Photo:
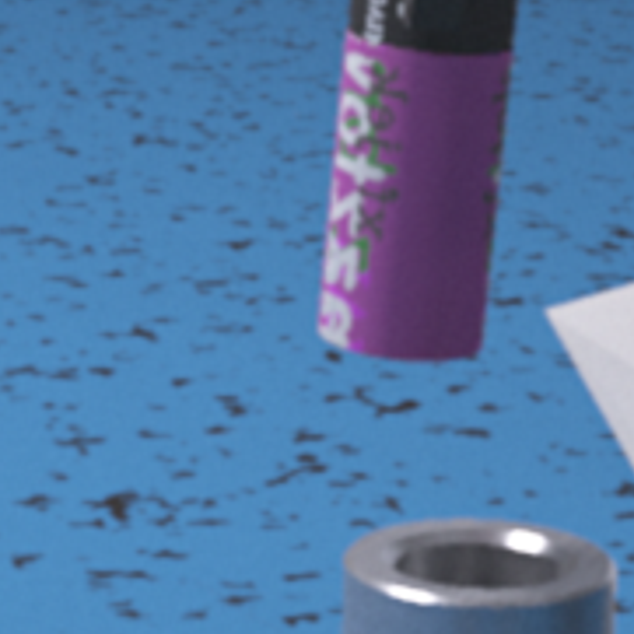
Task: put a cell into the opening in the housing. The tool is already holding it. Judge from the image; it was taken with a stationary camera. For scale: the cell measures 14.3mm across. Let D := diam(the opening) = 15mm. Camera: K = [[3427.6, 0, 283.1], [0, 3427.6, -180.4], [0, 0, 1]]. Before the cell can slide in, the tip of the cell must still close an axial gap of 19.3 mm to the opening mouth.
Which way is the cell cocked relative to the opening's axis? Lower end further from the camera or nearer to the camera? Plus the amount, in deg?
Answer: further, 2°
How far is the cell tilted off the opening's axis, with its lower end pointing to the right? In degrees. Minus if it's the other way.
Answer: -4
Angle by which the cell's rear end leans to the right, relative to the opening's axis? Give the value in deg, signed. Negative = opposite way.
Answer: 4
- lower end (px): [400, 340]
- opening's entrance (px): [479, 558]
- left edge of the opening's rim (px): [393, 555]
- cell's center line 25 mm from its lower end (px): [428, 55]
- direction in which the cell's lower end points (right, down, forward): [-0.09, 0.99, 0.13]
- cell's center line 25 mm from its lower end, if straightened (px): [407, 53]
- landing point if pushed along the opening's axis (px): [394, 559]
